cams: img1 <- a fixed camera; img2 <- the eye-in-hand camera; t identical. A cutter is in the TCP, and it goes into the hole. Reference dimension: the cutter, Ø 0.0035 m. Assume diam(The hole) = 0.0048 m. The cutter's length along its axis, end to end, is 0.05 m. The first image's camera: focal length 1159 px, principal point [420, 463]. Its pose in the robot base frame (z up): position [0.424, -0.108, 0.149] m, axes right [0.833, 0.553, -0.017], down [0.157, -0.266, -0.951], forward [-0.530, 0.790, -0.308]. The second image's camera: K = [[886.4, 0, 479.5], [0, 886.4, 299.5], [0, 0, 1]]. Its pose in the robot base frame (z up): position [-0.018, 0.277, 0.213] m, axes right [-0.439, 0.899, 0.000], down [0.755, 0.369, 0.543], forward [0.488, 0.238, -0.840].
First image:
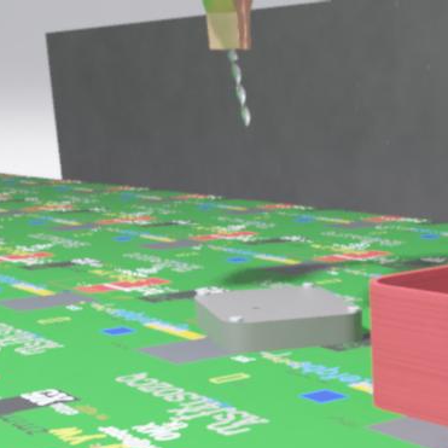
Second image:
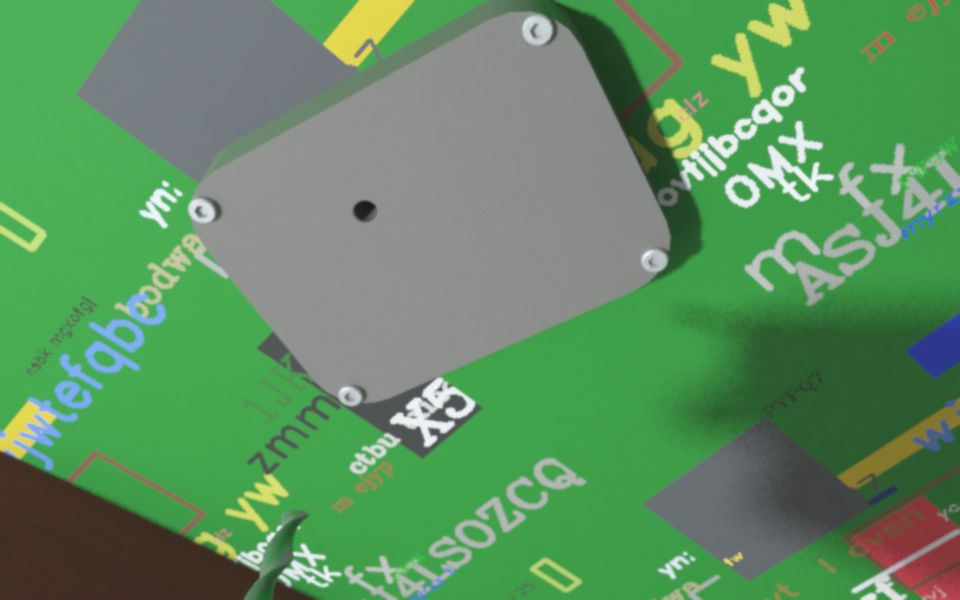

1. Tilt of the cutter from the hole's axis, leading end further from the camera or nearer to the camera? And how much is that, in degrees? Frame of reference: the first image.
Further, 2°
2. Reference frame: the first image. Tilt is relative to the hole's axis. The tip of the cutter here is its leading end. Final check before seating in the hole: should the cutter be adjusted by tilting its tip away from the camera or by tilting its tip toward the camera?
It should be adjusted by tilting its tip 2° toward the camera.
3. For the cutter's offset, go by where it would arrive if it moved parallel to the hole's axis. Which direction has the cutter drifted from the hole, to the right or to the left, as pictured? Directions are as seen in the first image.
It has drifted to the right.
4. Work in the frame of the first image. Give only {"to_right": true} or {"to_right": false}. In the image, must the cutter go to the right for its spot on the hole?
{"to_right": false}
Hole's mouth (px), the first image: [257, 307]
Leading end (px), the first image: [247, 125]
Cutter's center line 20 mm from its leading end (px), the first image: [237, 78]
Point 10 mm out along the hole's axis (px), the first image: [256, 286]
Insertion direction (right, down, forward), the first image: [0.02, 0.95, 0.31]
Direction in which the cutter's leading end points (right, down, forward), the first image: [0.17, 0.92, 0.35]
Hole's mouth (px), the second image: [365, 211]
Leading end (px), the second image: [295, 515]
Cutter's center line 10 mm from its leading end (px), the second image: [273, 570]
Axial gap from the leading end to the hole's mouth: 81 mm
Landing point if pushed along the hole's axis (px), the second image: [365, 214]
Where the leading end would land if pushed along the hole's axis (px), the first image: [258, 307]
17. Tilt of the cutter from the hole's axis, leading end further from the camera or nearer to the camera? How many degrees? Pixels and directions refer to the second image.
Further, 7°
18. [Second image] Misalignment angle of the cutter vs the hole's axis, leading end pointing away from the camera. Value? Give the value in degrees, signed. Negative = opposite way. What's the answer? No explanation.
+7
